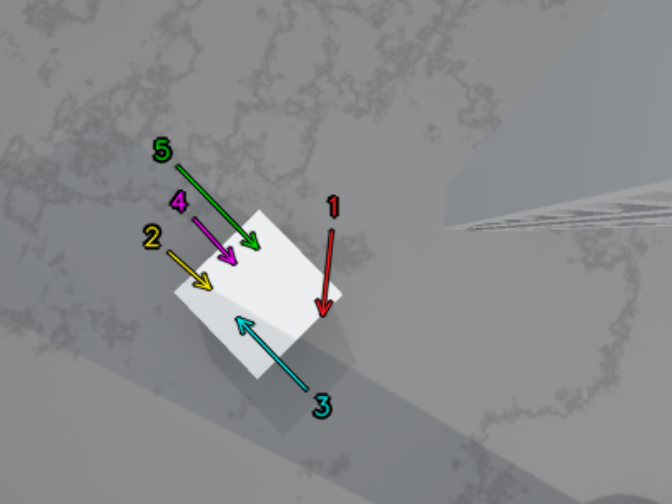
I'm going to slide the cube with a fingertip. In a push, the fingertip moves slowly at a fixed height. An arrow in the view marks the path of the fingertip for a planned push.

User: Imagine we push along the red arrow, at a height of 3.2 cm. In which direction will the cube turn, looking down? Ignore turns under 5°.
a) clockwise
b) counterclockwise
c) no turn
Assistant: a
